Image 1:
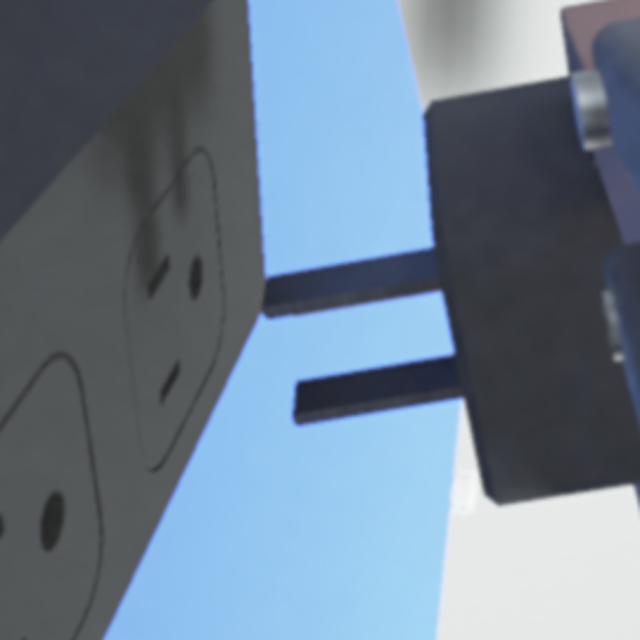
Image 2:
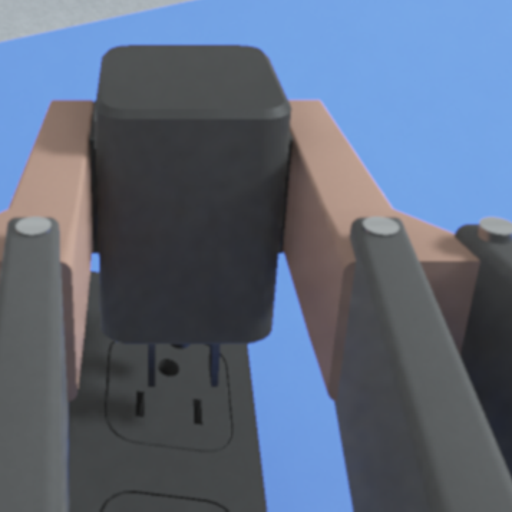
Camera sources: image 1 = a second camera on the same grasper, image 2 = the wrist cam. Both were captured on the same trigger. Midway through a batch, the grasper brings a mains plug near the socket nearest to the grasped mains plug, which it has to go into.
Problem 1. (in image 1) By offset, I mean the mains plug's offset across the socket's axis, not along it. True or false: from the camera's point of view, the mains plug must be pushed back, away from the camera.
True

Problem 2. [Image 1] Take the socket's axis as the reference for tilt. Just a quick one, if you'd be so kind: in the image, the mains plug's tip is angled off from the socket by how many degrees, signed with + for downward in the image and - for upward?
+14°

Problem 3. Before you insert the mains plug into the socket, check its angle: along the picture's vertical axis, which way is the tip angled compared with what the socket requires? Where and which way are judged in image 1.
Down

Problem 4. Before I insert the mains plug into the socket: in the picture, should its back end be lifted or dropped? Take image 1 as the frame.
Dropped

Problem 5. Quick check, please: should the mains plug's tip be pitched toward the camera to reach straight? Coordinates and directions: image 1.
No

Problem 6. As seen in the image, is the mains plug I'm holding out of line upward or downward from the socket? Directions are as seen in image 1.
downward

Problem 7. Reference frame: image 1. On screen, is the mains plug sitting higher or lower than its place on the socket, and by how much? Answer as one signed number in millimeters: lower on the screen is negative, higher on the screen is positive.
-1.3 mm

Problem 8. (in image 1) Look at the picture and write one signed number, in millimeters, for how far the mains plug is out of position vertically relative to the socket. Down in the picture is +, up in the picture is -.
+1.3 mm
